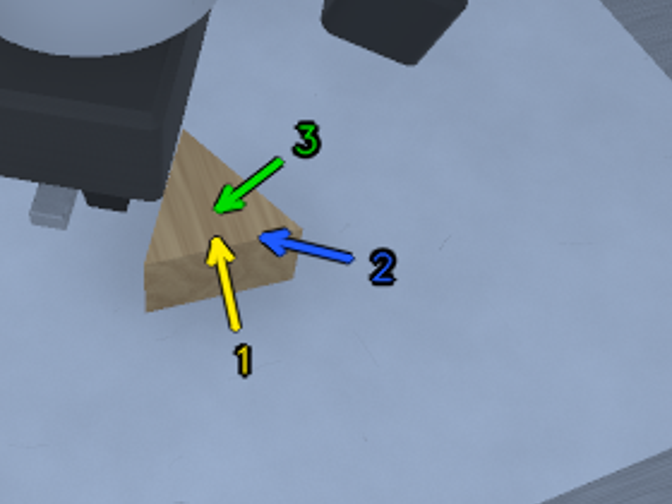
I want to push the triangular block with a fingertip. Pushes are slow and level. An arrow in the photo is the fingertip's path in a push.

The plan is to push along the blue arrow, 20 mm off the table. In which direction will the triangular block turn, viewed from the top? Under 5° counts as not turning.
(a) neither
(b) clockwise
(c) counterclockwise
a
